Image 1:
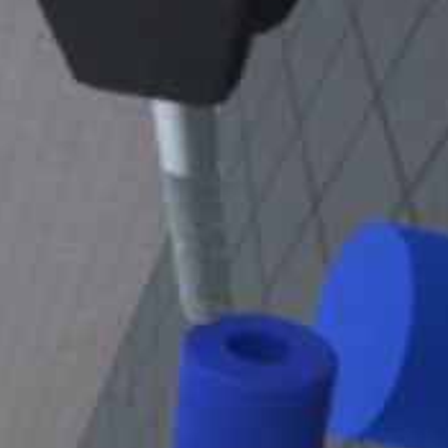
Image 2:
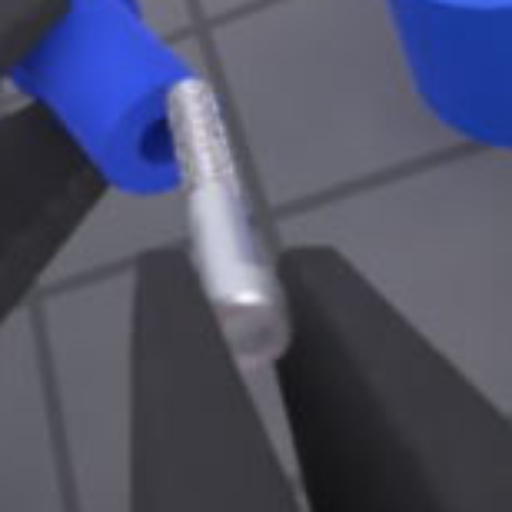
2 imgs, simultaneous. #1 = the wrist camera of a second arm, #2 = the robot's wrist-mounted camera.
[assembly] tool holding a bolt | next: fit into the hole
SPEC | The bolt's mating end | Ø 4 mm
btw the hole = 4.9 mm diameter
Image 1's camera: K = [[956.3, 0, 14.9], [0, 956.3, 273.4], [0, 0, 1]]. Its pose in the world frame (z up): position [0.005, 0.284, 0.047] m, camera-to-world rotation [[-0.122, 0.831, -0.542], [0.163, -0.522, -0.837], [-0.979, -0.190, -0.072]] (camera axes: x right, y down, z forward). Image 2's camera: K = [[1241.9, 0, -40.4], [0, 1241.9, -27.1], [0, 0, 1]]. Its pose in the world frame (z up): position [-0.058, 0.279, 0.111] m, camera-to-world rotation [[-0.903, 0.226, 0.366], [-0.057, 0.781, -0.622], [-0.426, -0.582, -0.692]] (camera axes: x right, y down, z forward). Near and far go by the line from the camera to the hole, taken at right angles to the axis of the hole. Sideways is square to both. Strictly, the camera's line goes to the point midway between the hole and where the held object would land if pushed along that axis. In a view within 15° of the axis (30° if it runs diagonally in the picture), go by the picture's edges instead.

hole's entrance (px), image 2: [164, 140]

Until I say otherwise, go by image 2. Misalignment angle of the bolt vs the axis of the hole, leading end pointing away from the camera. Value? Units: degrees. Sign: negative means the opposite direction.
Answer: 15

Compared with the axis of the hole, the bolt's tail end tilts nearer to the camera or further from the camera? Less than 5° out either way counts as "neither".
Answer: nearer
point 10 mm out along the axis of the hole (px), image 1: [274, 223]
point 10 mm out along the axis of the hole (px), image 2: [225, 208]
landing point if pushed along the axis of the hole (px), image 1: [206, 323]

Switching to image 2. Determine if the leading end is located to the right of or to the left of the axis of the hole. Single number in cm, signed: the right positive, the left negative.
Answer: 0.39

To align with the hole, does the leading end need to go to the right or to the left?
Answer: left
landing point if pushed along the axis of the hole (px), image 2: [180, 89]
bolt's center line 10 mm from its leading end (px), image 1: [196, 209]

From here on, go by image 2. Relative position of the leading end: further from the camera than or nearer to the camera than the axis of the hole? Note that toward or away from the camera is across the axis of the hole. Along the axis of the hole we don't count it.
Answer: nearer

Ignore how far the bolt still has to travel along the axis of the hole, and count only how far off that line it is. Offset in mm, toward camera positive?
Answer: 3.0 mm
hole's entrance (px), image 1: [259, 346]
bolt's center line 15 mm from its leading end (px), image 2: [214, 209]

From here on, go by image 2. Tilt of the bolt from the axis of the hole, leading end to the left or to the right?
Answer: right

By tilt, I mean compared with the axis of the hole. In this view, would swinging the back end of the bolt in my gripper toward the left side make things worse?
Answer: Yes
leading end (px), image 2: [190, 99]
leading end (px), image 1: [208, 305]
